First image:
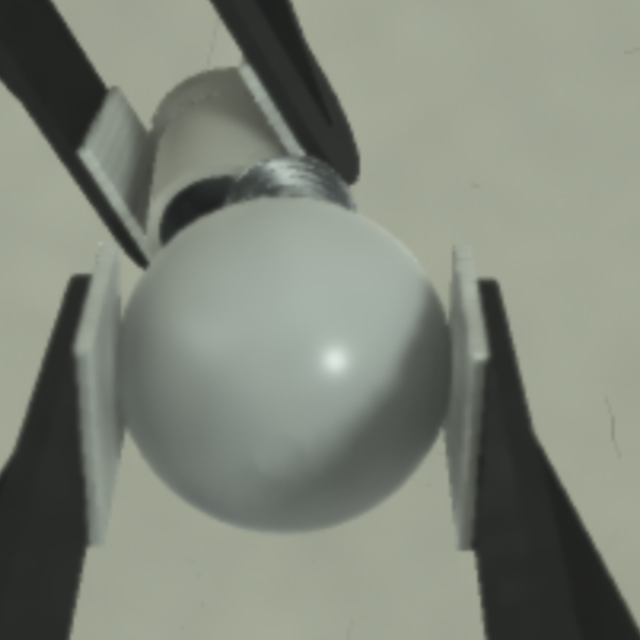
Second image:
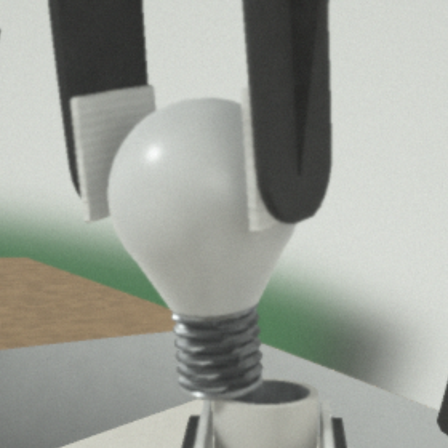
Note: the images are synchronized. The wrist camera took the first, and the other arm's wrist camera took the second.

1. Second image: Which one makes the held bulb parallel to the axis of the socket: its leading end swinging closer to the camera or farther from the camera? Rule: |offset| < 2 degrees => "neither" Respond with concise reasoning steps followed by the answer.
If it were straight, the held bulb would be seen about 74° from end-on
It's seen about 67° from end-on
Its rear end leans 74 - 67 = 7° closer to the camera, so its leading end points farther from the camera
Answer: Closer
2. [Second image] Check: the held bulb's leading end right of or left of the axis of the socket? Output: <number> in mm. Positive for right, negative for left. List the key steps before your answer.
Leading end at (221, 384), socket at (266, 391)
Gap along the axis ≈ 1.3 mm
Pushed straight in, it lands at (221, 390)
Its miss has a component of 44.6 px left
Scale that way ≈ 5.09 px/mm
Offset = 44.6 / 5.09 = 8.8 mm
Answer: -8.8
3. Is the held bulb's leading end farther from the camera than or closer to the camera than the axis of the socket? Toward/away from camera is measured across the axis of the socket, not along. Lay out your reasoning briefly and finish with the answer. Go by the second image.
The second image: leading end at (221, 384), socket at (266, 391)
The first image: leading end at (290, 213), socket at (227, 234)
Let g be the gap along the axis, d the offset away from the second image's camera, and s the offset to the right in the second image
s ≈ -8.8 mm
In the second image it looks 1.4 mm out along the axis: 0.96 g + 0.28 d + 0.01 s = 1.4
In the first image it looks 7.5 mm across the axis (right is positive): 0.6 d - 0.8 s = 7.5
Solving: g = 1.3 mm, d = 0.8 mm
Answer: Farther
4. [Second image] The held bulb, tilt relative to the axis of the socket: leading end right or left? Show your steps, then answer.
Leading end at (221, 384)
50 mm back along its center line: (200, 127)
If it were straight, that would be at (220, 125)
The difference has a component of 19.4 px left
At about 5.51 px/mm, that's 19.4 / 5.51 = 3.5 mm
Its rear end leans asin(3.5 / 50) = 4° that way, so its leading end points right
Answer: Right
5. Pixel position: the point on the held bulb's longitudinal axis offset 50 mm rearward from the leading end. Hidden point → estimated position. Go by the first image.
(282, 426)
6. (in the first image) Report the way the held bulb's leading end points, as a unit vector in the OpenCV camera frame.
[0.01, -0.47, 0.88]
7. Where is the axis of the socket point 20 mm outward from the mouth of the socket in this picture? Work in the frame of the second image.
(266, 290)
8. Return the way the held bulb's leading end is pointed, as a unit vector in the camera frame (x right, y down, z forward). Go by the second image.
[0.06, 0.89, 0.45]
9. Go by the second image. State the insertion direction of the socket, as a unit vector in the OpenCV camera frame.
[-0.01, 0.95, 0.33]
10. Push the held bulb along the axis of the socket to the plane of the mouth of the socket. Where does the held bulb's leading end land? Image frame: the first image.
(290, 208)
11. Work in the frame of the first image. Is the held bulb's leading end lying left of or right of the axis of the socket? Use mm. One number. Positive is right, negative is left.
7.7
